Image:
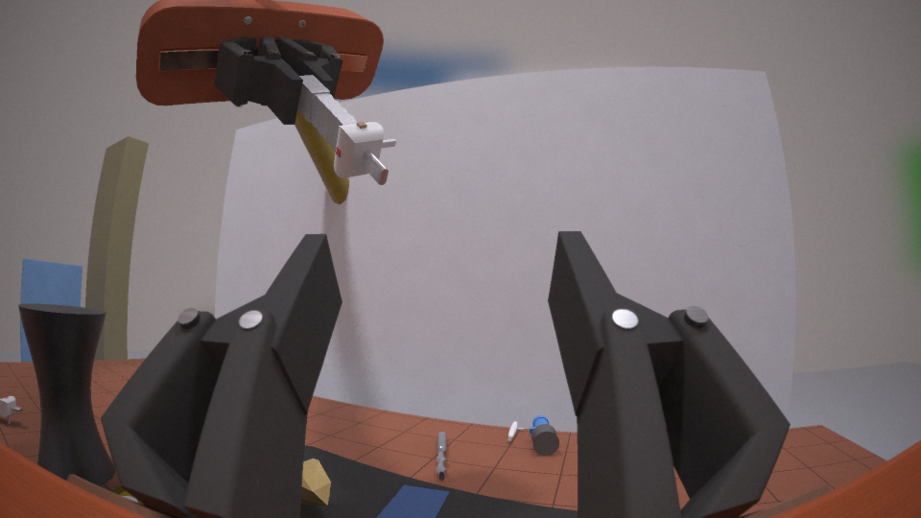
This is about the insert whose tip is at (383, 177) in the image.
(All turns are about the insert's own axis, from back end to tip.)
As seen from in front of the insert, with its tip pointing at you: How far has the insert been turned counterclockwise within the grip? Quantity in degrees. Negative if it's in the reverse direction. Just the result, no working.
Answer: 5.5
